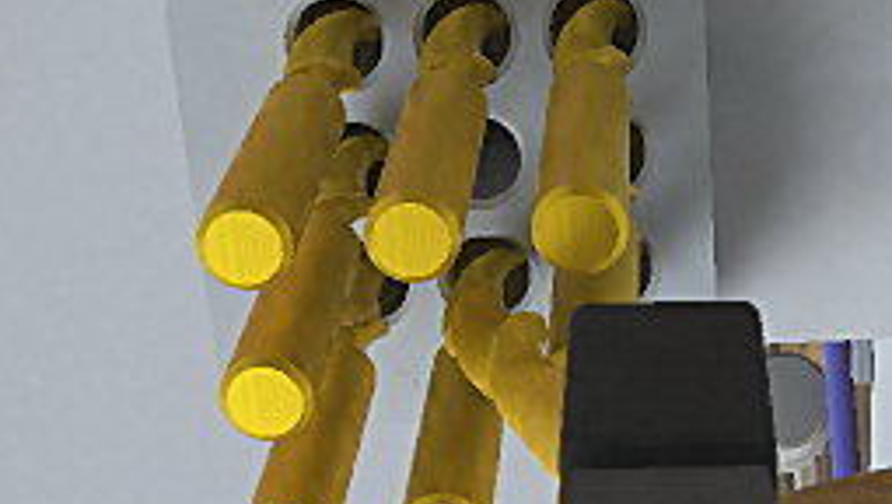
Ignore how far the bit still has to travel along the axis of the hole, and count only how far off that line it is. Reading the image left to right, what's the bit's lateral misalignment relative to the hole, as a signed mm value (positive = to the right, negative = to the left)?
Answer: +3 mm

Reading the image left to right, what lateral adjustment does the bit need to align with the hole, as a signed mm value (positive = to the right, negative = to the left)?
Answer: -3 mm

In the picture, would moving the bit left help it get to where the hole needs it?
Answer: Yes

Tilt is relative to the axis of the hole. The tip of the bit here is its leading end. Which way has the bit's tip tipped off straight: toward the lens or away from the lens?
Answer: Away from the lens, by 15.6°.

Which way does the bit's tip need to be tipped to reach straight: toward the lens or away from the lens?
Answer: Toward the lens, by 15.6°.

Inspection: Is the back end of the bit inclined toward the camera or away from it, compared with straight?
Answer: The back end is inclined 15.6° toward the camera.

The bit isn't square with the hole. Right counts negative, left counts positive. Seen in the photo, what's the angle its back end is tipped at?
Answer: -9.7°

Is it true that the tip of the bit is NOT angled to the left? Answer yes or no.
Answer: no

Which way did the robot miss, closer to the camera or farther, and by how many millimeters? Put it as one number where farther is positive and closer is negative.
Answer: -2 mm

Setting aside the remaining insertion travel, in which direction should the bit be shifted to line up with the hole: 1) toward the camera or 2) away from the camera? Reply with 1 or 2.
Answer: 2

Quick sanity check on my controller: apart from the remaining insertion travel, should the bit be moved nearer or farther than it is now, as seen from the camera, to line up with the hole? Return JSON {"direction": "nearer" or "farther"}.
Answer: {"direction": "farther"}
